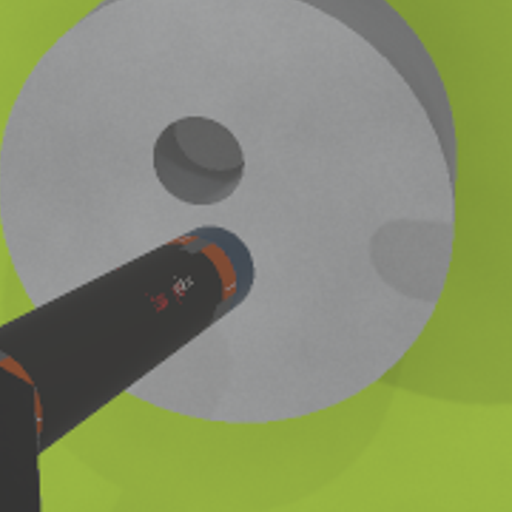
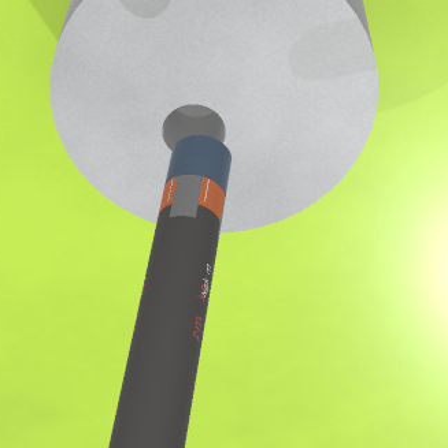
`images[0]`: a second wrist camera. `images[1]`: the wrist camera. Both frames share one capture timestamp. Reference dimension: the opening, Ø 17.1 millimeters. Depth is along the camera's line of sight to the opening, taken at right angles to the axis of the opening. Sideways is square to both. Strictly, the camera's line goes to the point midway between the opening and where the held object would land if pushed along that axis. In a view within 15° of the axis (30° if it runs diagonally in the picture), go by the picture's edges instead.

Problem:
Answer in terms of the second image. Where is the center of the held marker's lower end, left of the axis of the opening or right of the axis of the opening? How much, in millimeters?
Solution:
2.5 mm right
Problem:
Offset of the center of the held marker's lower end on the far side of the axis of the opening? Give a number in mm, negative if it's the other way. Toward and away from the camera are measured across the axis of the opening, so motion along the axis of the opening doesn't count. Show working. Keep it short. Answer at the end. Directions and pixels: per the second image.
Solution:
The second image: leading end at (202, 153), opening at (193, 132)
The first image: leading end at (213, 268), opening at (198, 161)
Let g be the gap along the axis, d the offset away from the second image's camera, and s the offset to the right in the second image
s ≈ 2.5 mm
In the second image it looks 4.8 mm out along the axis: 0.55 g + 0.84 d - 0.01 s = 4.8
In the first image it looks 11.1 mm across the axis (right is positive): -0.98 d - 0.21 s = 11.1
Solving: g = 26.9 mm, d = -11.9 mm
Answer: -11.9
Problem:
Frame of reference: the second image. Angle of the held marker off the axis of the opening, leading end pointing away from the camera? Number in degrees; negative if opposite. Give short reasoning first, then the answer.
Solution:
If it were straight, the held marker would be seen about 34° from end-on
It's seen about 47° from end-on
Its rear end leans 47 - 34 = 13° away from the camera, so its leading end points toward the camera
Answer: -13
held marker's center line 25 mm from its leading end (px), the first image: (172, 293)
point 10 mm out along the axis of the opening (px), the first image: (188, 177)
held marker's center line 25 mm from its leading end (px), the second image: (186, 235)
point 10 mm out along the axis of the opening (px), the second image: (192, 153)
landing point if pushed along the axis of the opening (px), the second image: (205, 93)
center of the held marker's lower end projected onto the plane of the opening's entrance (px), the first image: (237, 213)
